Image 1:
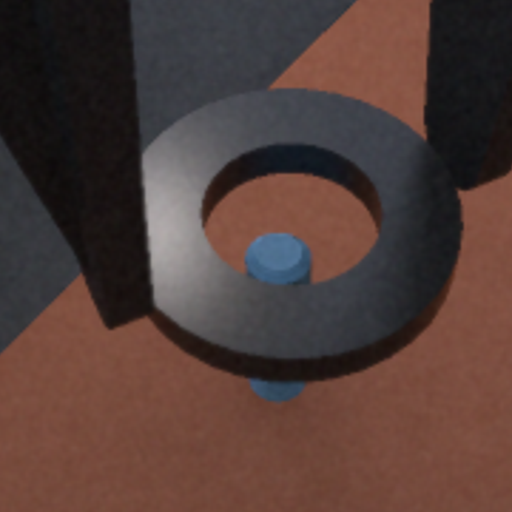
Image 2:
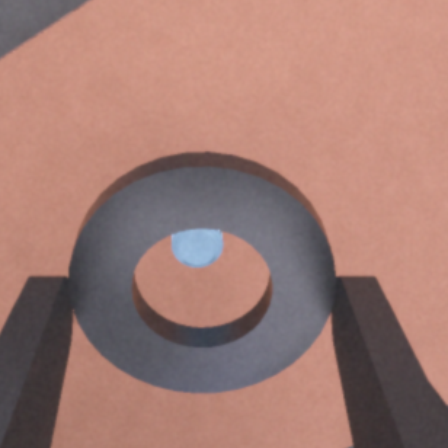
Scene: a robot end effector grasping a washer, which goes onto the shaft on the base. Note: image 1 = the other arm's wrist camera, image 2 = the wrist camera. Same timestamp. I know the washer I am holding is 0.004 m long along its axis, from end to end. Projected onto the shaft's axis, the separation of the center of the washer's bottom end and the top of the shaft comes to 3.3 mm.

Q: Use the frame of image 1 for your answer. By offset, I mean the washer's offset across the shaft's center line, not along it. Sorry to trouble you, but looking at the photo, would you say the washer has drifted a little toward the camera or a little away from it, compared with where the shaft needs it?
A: toward
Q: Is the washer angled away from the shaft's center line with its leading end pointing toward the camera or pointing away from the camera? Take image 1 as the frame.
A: away
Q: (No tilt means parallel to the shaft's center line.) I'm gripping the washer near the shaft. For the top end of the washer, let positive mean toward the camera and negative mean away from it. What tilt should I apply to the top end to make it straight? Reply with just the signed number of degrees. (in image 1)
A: -3
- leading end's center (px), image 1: (290, 240)
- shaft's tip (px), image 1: (278, 251)
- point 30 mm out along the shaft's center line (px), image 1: (279, 12)
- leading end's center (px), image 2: (202, 272)
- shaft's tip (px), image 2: (197, 248)
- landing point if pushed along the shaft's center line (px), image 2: (201, 259)
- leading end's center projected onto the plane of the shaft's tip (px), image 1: (290, 261)
